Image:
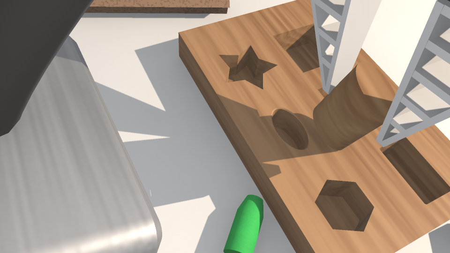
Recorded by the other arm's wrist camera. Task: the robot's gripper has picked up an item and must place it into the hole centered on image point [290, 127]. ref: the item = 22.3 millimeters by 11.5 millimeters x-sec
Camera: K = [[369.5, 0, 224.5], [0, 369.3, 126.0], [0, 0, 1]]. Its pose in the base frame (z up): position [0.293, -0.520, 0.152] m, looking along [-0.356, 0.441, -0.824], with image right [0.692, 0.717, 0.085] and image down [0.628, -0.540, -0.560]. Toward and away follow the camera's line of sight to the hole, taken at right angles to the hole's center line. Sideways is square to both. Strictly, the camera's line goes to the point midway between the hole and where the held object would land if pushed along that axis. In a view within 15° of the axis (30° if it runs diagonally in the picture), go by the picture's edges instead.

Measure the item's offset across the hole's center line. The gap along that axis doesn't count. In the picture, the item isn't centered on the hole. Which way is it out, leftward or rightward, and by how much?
Rightward, 15 mm
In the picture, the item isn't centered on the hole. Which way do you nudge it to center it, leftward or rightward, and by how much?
Leftward, 15 mm
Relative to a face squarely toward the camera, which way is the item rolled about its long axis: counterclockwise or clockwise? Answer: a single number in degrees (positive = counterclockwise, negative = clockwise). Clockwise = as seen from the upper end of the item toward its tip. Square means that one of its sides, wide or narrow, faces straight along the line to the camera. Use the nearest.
-13.2
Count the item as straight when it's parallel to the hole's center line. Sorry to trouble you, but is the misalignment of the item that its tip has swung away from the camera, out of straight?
Yes
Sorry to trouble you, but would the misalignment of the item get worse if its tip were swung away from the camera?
Yes
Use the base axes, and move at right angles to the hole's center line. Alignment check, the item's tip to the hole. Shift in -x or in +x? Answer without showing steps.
-x
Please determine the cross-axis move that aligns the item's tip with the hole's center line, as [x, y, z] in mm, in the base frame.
[-12.5, -10.7, 0.0]
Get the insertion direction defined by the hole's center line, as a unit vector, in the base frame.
[0.00, 0.00, -1.00]
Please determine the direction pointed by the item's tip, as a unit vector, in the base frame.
[-0.22, 0.12, -0.97]
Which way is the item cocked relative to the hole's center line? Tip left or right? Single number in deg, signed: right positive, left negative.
-10.3
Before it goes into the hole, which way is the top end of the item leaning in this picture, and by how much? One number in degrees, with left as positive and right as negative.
-10.3°
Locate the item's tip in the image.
(329, 127)
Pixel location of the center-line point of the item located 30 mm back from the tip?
(363, 100)
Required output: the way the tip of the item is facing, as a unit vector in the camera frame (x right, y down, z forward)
[-0.15, 0.34, 0.93]
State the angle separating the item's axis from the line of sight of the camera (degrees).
31.4 degrees
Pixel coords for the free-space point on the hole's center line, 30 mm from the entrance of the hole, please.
(308, 84)
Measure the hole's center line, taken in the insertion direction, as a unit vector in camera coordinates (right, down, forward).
[-0.08, 0.56, 0.82]
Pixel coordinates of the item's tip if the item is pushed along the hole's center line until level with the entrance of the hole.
(326, 132)
